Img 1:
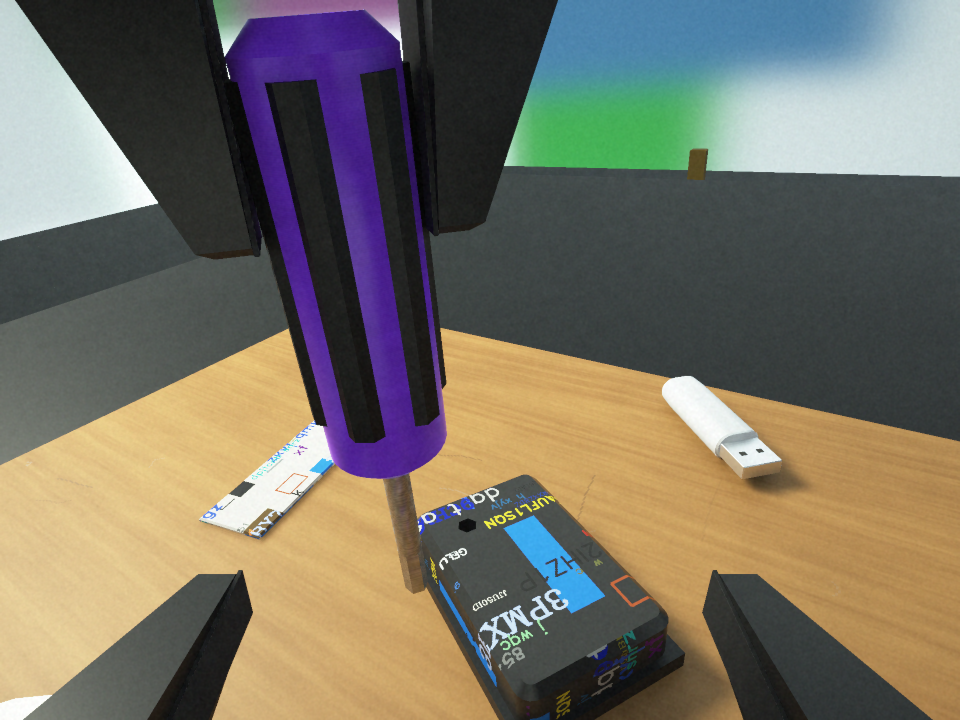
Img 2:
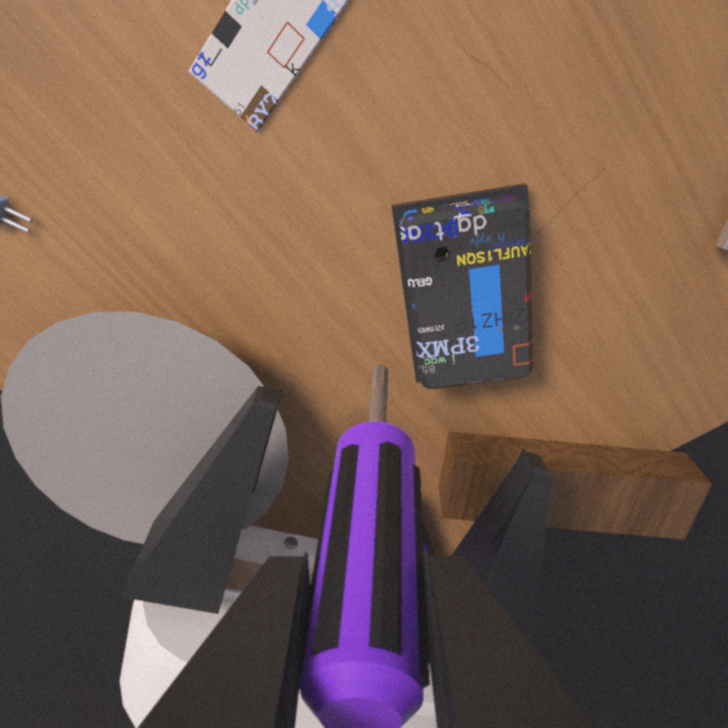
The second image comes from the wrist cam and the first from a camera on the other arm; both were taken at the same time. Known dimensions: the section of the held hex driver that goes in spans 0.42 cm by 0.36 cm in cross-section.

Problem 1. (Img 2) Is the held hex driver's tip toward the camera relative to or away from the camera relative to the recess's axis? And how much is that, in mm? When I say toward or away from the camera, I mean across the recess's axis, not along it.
Away, 25.2 mm

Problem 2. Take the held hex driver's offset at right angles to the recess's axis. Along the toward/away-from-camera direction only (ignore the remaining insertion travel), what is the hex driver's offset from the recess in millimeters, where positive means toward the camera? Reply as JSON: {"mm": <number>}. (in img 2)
{"mm": -25.2}

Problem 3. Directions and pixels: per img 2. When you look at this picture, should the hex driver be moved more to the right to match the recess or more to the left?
right

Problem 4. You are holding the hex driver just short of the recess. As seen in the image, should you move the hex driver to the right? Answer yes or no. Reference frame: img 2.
Yes

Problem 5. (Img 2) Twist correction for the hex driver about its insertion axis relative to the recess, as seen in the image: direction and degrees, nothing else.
counterclockwise 9°

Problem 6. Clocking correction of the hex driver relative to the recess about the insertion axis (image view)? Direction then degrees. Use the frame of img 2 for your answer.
CCW 9 deg

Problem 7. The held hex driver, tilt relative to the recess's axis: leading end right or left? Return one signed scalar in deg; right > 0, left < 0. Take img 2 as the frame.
2

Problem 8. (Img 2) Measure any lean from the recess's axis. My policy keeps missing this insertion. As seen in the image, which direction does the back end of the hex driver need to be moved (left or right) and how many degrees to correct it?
Right, 2 degrees

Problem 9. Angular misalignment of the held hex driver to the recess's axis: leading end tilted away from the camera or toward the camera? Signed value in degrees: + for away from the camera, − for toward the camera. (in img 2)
-4
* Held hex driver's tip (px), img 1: (416,585)
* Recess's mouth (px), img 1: (467,525)
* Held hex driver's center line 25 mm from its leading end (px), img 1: (397,483)
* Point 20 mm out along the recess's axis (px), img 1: (460,458)
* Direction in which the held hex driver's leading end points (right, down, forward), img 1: [0.07, 0.84, 0.53]
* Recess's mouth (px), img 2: (442,254)
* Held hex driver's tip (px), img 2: (380,370)
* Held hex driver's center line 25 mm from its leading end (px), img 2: (377,426)
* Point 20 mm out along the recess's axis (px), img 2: (450,276)
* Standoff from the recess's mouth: 16.3 mm
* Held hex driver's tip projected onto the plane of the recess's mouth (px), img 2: (381,345)
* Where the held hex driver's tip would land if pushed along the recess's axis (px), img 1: (426,644)
